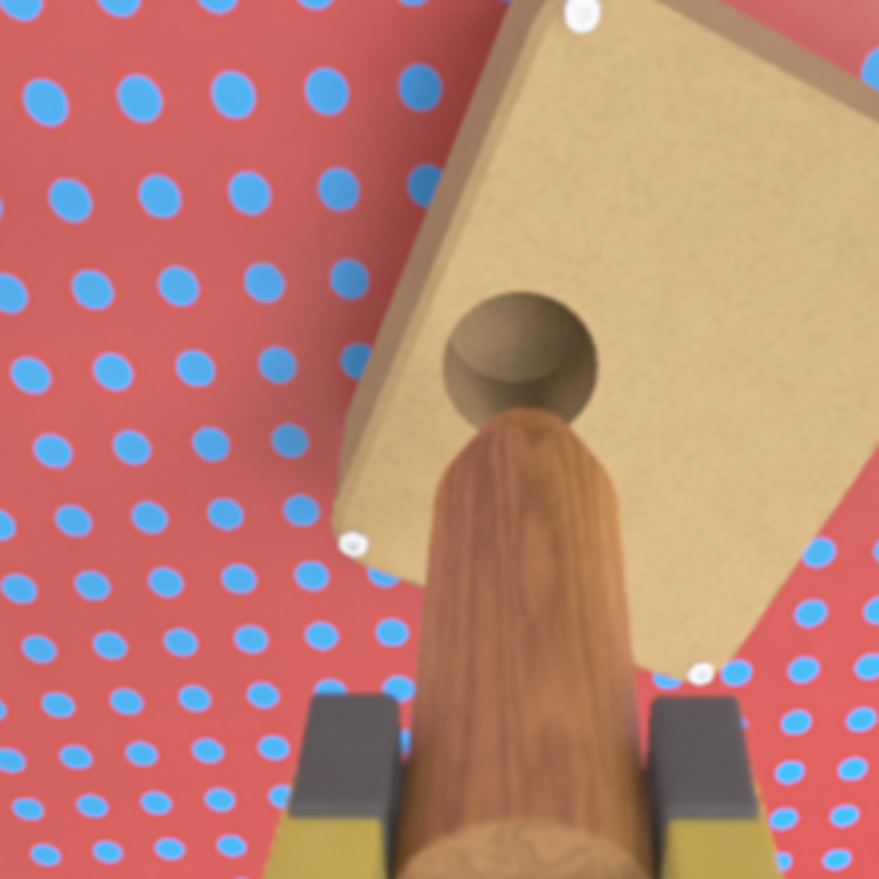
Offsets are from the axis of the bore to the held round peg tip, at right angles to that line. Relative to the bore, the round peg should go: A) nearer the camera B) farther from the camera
B
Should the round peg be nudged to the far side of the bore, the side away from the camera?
Yes
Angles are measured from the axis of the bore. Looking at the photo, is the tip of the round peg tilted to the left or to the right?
To the right.
